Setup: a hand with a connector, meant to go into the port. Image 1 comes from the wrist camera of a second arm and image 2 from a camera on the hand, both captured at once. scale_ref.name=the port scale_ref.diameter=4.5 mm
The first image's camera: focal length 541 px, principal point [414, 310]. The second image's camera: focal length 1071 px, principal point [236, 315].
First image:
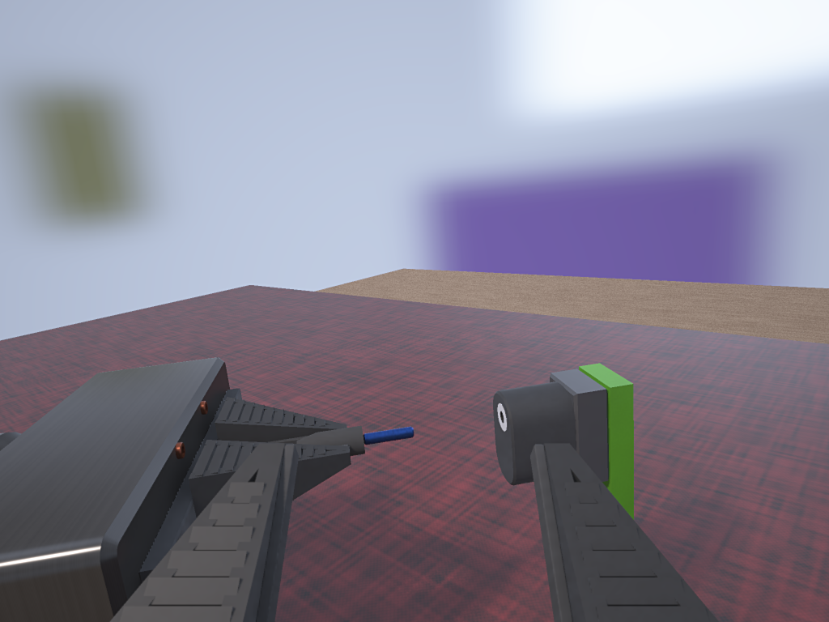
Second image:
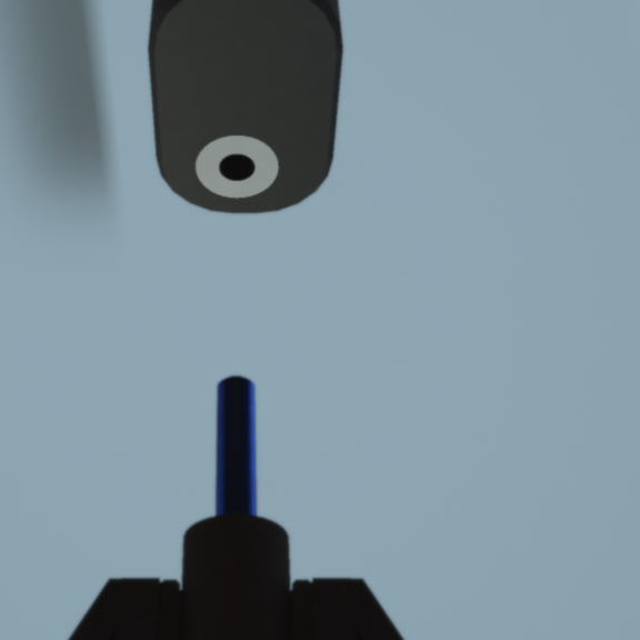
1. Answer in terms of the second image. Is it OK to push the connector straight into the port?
Yes. It's lined up and straight, so slide it straight in.
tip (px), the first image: [413, 431]
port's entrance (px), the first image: [502, 417]
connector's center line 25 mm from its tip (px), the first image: [343, 442]
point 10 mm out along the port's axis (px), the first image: [475, 421]
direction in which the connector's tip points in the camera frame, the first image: [0.98, -0.12, 0.14]
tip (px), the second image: [236, 383]
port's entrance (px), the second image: [237, 167]
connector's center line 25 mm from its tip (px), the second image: [236, 611]
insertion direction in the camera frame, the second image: [0.00, -0.76, 0.65]
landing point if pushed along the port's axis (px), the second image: [236, 167]
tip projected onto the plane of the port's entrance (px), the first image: [502, 417]
